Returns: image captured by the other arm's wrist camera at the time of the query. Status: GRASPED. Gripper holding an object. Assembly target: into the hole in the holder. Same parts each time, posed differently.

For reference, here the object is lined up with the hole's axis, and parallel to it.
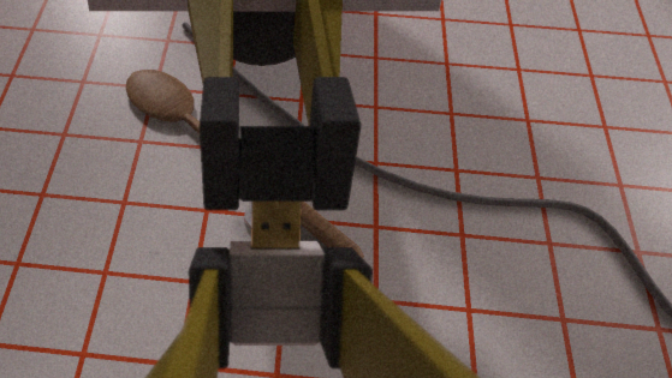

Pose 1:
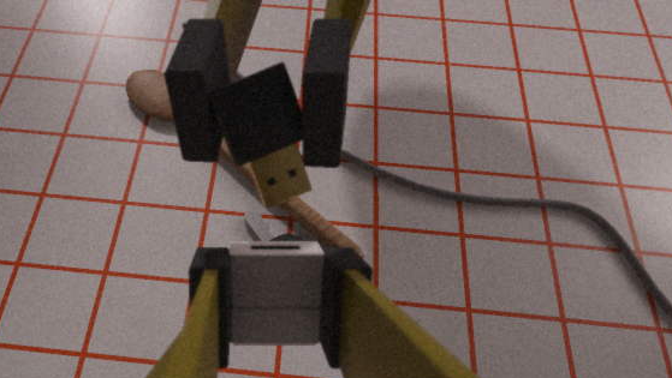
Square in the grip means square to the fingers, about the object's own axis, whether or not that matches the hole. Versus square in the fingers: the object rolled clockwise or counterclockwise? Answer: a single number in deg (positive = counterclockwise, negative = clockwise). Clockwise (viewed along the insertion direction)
+19
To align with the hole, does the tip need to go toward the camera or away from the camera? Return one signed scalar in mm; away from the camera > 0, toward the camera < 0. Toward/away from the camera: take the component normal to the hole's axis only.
+2
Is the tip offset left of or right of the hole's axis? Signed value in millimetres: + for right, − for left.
+3
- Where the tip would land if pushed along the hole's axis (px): (286, 249)
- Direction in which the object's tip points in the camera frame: [0.36, 0.86, 0.36]

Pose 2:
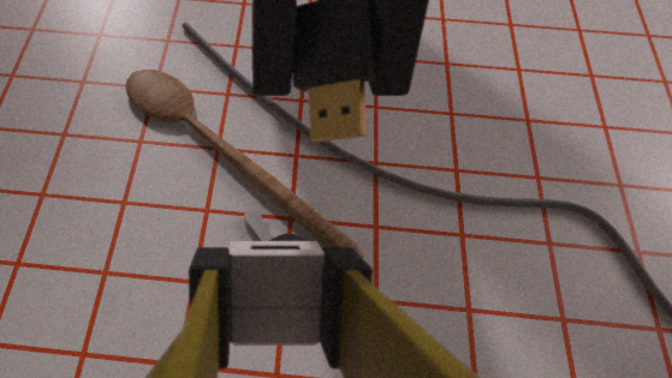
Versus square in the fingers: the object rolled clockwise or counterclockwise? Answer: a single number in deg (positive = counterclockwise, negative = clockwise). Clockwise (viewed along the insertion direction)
-28
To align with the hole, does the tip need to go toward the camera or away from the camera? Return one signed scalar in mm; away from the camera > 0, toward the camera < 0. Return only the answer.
+4
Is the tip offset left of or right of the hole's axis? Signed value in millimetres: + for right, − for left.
+14
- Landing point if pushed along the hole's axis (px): (332, 252)
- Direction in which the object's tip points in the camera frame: [0.08, 0.98, 0.17]

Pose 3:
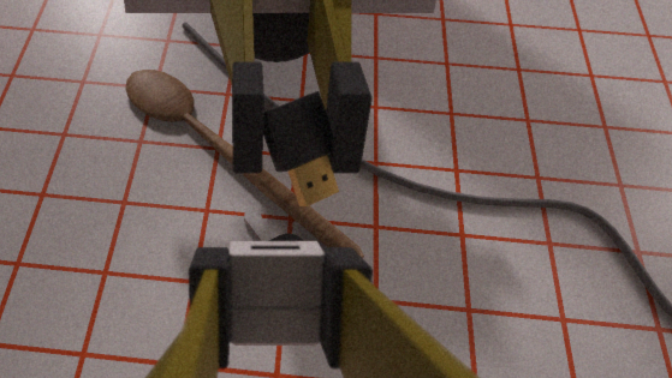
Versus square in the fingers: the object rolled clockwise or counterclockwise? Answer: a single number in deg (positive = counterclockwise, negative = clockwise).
+23
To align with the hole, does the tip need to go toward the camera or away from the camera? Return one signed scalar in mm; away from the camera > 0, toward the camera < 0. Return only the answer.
-33
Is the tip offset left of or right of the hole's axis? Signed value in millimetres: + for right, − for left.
+12
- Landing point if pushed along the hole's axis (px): (318, 224)
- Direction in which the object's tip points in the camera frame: [0.35, 0.89, 0.30]

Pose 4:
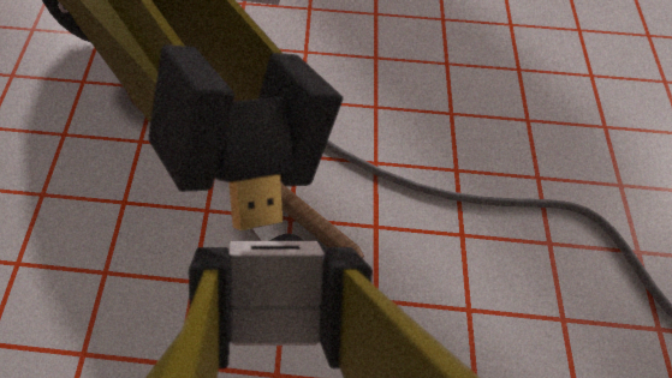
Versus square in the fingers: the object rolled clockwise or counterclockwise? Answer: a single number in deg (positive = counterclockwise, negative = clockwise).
0
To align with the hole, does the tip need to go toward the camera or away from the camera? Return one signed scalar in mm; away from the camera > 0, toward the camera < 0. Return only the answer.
+2
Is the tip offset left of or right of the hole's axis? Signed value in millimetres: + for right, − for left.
-4
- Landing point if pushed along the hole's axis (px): (257, 249)
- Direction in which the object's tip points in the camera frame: [0.08, 0.93, 0.35]

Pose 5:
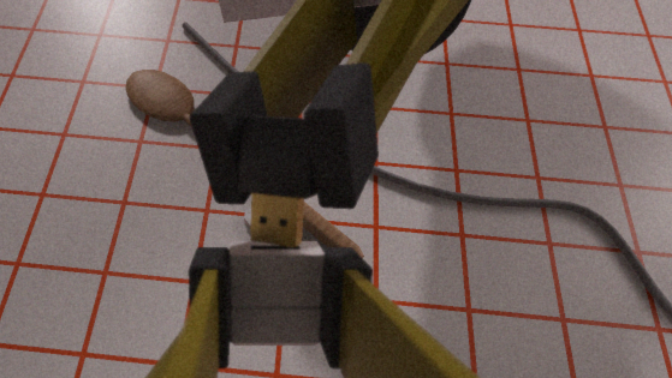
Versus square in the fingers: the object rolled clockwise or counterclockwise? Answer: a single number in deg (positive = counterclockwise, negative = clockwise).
0
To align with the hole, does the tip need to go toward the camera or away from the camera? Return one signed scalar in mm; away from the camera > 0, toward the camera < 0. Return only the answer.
+4
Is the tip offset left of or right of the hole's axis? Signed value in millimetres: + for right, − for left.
0
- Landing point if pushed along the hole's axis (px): (275, 251)
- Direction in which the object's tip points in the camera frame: [-0.03, 0.94, 0.34]
